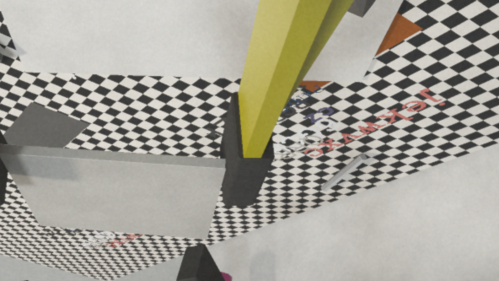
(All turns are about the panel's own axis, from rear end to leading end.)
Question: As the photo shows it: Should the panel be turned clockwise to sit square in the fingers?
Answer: No
